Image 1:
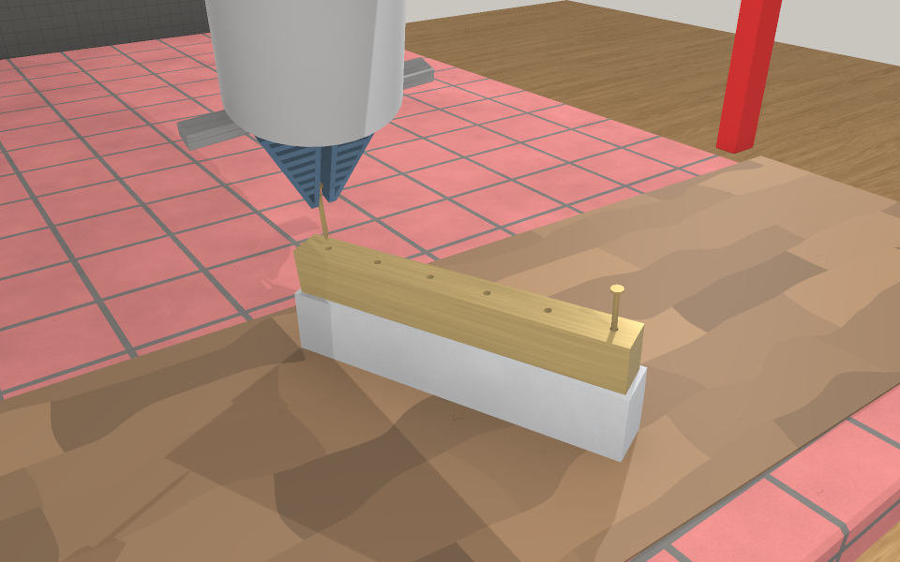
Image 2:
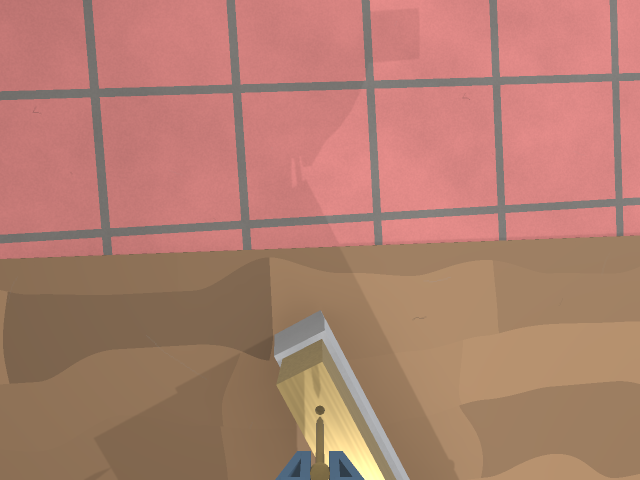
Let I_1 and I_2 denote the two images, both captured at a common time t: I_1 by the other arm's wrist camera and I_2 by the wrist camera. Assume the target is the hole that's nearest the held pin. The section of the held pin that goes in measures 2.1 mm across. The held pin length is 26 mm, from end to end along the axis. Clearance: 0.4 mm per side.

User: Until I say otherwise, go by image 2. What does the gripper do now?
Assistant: It's lined up and straight, so guide it straight in.
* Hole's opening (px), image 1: [328, 248]
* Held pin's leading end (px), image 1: [327, 240]
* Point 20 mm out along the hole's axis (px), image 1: [321, 206]
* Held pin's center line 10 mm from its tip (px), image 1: [323, 220]
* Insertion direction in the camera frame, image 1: [0.06, 0.82, 0.57]
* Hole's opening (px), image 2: [319, 410]
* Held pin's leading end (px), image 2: [319, 416]
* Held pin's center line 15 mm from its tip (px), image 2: [319, 446]
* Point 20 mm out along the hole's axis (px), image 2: [319, 449]
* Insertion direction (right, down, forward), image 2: [0.00, -0.09, 1.00]
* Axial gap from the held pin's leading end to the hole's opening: 3.8 mm
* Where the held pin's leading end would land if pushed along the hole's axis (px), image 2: [319, 410]
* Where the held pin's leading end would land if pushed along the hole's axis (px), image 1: [328, 248]
